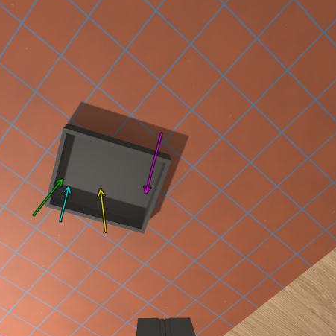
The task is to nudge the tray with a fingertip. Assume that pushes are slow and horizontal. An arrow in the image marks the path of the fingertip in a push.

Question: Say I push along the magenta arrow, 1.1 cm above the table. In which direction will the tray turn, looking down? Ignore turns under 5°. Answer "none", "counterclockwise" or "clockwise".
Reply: clockwise
